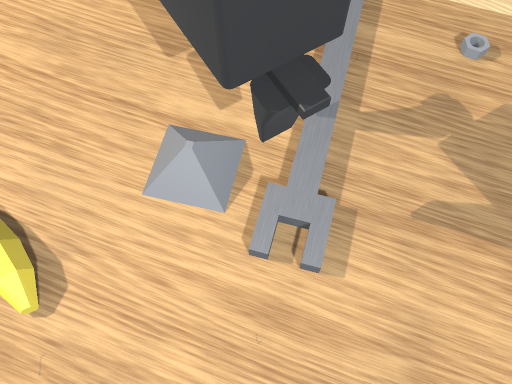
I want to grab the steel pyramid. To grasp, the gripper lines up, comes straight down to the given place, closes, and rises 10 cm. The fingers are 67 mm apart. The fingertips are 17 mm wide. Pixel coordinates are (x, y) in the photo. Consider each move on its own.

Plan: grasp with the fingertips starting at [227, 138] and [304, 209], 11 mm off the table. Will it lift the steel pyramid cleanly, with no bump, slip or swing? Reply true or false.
false

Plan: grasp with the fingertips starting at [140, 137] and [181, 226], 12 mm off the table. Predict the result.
It slips out of the fingers as they lift.
